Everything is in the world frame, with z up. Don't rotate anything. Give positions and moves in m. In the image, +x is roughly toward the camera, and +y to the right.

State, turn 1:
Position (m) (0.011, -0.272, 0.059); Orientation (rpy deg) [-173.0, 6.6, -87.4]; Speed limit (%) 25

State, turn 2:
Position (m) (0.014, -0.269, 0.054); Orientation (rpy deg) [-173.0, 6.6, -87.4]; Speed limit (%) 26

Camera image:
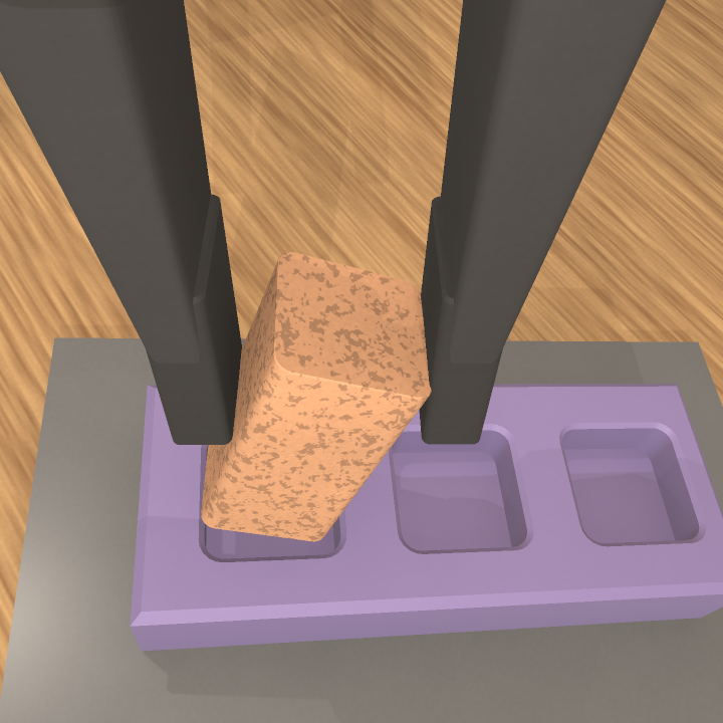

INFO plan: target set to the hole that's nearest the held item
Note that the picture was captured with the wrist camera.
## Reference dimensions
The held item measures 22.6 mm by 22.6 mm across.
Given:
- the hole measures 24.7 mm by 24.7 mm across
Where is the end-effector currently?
(0.014, -0.269, 0.054)
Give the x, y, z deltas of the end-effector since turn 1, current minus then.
(0.003, 0.003, -0.005)
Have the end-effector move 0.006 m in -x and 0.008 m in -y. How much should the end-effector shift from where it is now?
(-0.006, -0.008, 0.000)
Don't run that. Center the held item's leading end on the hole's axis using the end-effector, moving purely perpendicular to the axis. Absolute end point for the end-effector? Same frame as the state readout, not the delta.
(0.015, -0.268, 0.054)
